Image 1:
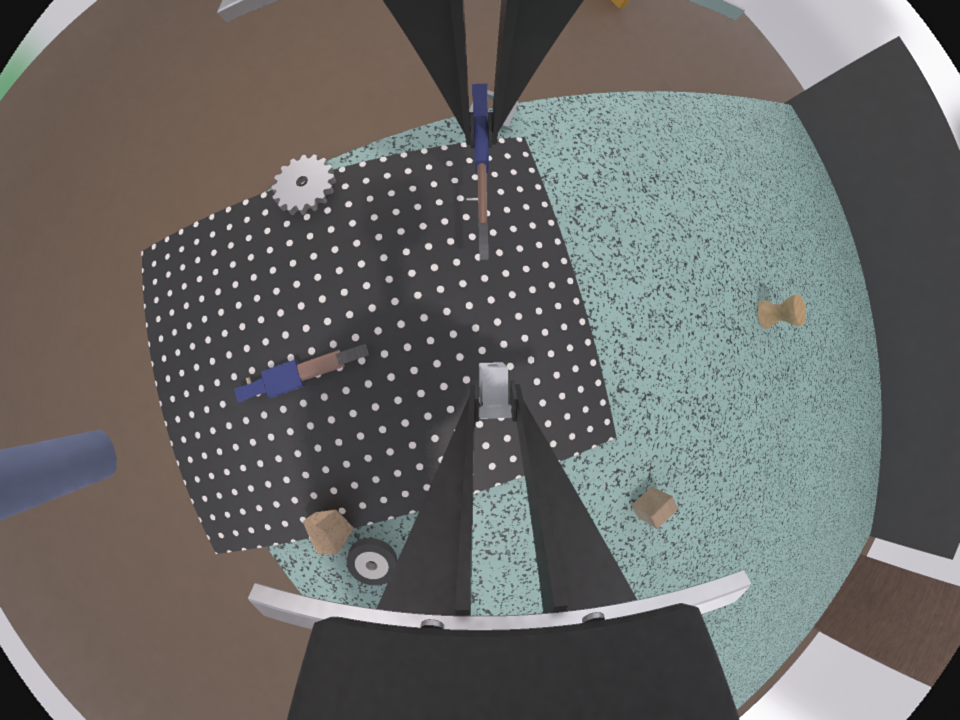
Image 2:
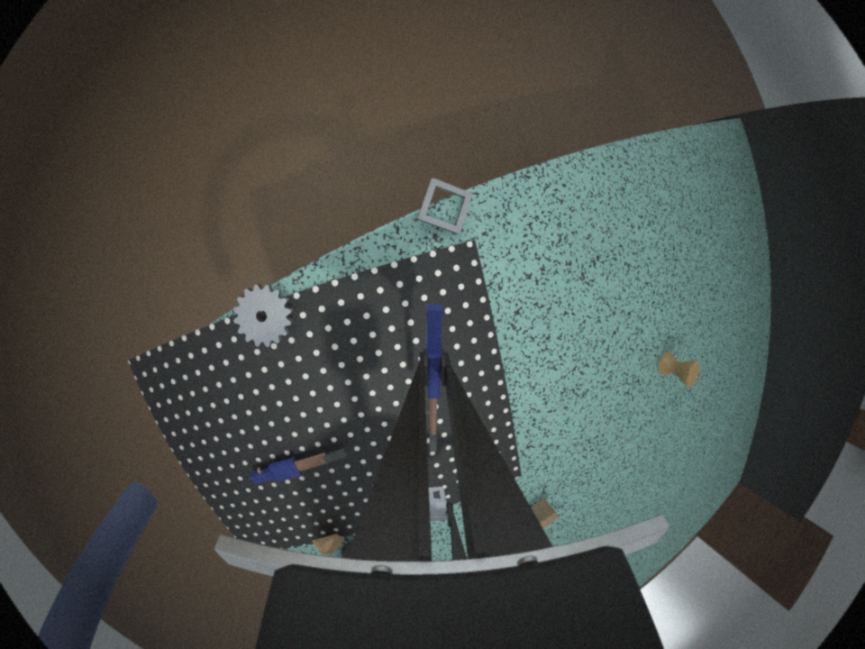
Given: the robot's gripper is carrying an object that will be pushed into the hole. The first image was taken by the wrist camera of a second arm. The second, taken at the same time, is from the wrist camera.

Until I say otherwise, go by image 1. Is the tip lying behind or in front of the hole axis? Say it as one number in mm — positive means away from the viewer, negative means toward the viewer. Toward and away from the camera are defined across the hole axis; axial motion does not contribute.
0

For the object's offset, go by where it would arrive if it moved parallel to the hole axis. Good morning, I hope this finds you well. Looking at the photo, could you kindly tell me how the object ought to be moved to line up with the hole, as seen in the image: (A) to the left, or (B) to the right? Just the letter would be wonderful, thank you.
B

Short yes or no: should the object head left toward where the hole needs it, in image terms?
No

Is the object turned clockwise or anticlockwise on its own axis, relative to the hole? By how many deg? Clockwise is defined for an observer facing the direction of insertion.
Hard to tell from this view: probably between 9 degrees clockwise and 21 degrees anticlockwise. I'd look again from closer, or from another side.

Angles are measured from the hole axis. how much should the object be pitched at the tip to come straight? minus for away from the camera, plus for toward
+2°

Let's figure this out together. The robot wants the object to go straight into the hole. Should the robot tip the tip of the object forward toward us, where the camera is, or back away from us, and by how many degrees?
Forward toward us, 2 degrees.
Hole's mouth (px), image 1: (492, 365)
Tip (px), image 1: (483, 259)
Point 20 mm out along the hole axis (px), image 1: (492, 323)
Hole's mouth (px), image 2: (436, 494)
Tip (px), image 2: (432, 447)
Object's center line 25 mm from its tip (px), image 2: (433, 418)
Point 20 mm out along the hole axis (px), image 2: (437, 478)
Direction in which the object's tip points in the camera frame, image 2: [-0.01, 0.92, 0.39]
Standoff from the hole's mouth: 51 mm
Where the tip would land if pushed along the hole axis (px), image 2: (432, 494)
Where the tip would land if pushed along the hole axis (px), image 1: (486, 365)

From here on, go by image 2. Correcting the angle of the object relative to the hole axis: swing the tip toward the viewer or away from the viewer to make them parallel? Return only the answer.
Toward
